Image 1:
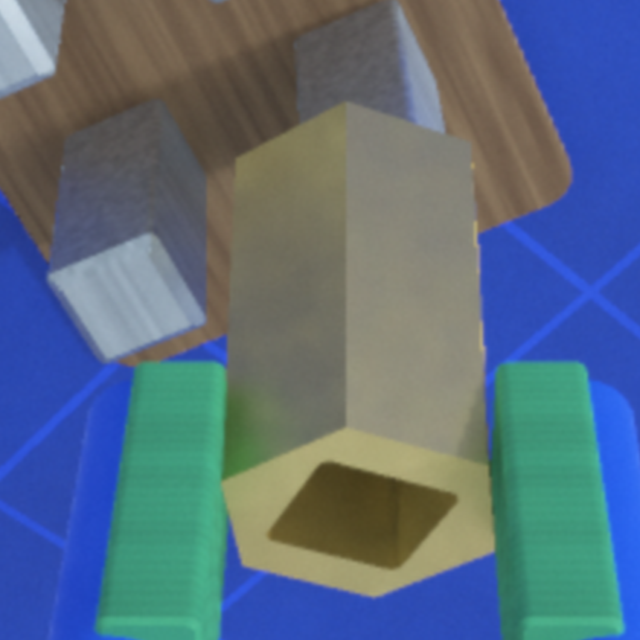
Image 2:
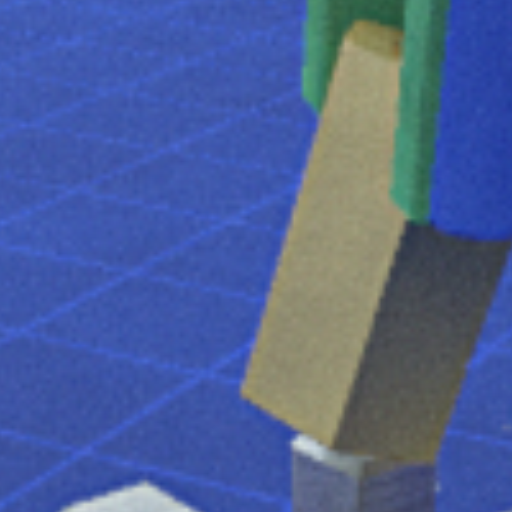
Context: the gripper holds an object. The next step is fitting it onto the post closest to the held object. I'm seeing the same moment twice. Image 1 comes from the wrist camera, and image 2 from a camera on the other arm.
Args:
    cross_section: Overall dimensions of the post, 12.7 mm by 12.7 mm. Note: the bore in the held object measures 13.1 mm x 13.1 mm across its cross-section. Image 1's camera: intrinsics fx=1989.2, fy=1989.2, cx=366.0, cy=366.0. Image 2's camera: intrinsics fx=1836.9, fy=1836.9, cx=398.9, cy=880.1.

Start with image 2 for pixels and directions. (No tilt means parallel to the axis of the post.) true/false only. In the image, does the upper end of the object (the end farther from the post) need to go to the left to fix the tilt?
true

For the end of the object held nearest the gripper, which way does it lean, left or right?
right

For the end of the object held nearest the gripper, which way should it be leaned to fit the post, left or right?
left

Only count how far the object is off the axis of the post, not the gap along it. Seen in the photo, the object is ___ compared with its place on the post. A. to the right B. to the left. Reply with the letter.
B

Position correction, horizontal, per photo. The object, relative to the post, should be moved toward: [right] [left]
Right

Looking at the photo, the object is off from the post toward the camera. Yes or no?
Yes

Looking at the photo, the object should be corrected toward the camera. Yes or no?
No

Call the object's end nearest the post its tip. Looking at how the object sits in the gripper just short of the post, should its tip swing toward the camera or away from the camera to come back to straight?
Its tip should swing 2° away from the camera.

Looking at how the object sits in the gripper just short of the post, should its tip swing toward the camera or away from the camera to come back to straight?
Its tip should swing 2° away from the camera.
